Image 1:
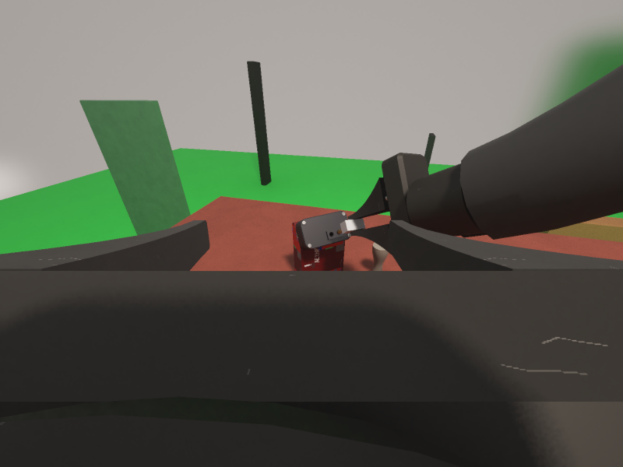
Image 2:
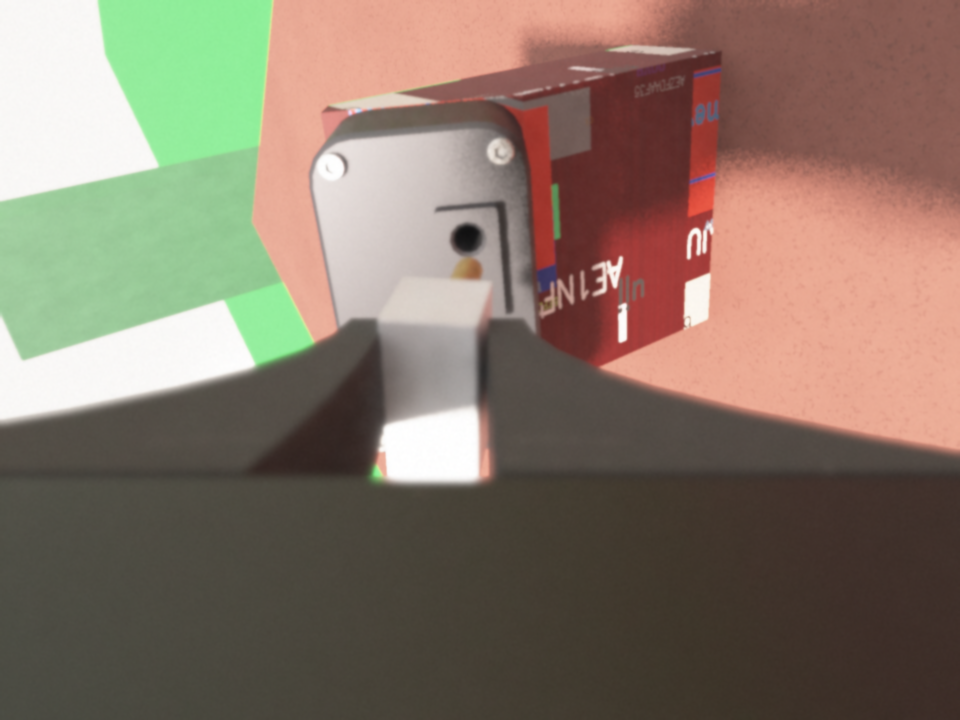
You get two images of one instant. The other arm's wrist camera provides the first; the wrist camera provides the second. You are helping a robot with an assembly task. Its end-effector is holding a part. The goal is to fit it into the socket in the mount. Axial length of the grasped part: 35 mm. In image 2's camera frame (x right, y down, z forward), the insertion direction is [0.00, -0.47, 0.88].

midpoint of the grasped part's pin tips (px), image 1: [343, 231]
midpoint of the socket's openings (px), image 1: [335, 233]
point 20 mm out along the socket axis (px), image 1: [341, 231]
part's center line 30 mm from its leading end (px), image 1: [353, 225]
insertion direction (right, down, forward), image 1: [-0.34, 0.10, 0.93]
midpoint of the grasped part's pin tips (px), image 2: [469, 302]
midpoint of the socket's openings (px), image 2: [471, 268]
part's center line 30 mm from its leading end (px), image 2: [436, 388]
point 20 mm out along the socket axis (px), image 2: [469, 310]
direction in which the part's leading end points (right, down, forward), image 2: [0.14, -0.47, 0.87]
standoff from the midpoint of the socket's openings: 20.1 mm
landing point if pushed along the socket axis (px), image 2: [470, 260]
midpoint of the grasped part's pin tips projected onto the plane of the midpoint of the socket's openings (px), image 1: [336, 233]
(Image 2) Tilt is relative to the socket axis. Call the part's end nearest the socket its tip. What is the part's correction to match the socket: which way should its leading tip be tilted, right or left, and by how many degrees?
Left, 8 degrees
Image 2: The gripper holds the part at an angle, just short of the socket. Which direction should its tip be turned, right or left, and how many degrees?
Left, 8 degrees
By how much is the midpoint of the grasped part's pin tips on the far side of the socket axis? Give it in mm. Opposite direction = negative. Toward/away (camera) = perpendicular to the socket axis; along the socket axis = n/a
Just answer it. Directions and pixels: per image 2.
-1.7
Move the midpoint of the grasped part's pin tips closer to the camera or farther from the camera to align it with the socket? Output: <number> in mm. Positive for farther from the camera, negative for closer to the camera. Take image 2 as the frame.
1.7
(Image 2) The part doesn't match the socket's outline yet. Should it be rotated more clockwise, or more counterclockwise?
It should be rotated more counterclockwise.
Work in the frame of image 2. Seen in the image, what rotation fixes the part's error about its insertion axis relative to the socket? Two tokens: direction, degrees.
anticlockwise 5
